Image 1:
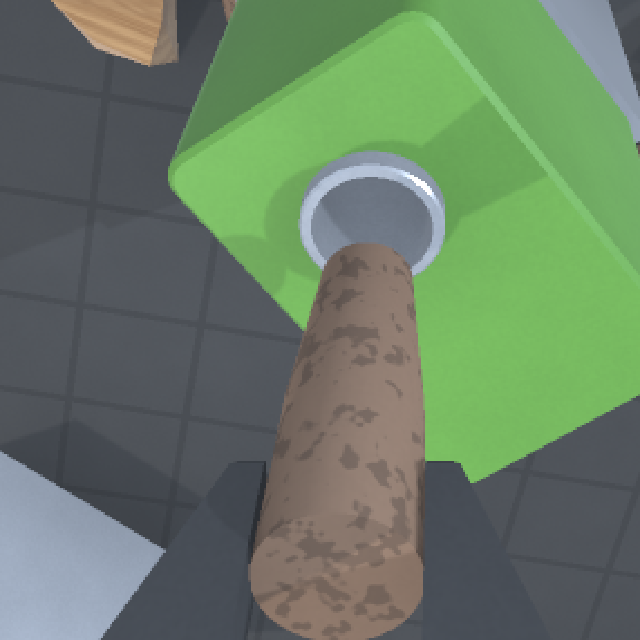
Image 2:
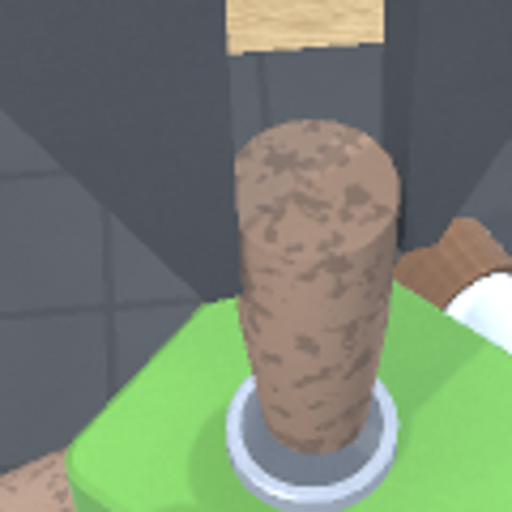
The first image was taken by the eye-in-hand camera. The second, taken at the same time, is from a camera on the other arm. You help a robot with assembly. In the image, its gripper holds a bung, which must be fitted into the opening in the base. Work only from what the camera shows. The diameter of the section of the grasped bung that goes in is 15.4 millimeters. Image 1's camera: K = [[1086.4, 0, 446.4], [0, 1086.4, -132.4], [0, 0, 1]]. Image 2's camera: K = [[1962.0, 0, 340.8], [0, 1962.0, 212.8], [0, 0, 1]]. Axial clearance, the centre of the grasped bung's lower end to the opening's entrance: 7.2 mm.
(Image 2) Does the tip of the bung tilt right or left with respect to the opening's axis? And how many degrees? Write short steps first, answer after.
Tip at (315, 408)
30 mm back along its center line: (313, 251)
If it were straight, that would be at (313, 251)
The difference has a component of 0.0 px left
At about 10.3 px/mm, that's 0.0 / 10.3 = 0.0 mm
Its rear end leans asin(0.0 / 30) = 0° that way
Answer: 0°
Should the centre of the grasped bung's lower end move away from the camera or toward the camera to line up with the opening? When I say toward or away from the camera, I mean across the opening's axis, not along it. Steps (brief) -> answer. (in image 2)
Image 2: tip at (315, 408), opening at (311, 423)
Image 1: tip at (367, 280), opening at (372, 229)
Let g be the gap along the axis, d the offset away from image 2's camera, and s the offset to the right in image 2
s ≈ 0.5 mm
In image 2 it looks 1.6 mm out along the axis: 0.5 g + 0.87 d = 1.6
In image 1 it looks 6.2 mm out along the axis: 0.61 g - 0.78 d + 0.14 s = 6.2
Solving: g = 7.1 mm, d = -2.3 mm
Answer: away
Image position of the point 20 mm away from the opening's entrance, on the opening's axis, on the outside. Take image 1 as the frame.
(360, 340)
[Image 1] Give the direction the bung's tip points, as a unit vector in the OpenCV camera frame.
[0.00, -0.33, 0.94]
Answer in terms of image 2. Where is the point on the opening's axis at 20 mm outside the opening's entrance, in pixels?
(309, 327)
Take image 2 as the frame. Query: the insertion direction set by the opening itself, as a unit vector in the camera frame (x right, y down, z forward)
[0.00, 0.59, 0.81]
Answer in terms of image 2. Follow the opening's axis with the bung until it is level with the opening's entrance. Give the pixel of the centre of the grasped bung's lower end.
(316, 440)
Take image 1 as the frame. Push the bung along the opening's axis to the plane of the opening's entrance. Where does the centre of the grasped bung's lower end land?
(371, 243)
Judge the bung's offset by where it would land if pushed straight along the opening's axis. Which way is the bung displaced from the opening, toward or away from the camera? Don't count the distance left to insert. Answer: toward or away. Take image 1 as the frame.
away
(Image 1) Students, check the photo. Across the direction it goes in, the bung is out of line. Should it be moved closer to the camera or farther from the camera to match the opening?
Closer
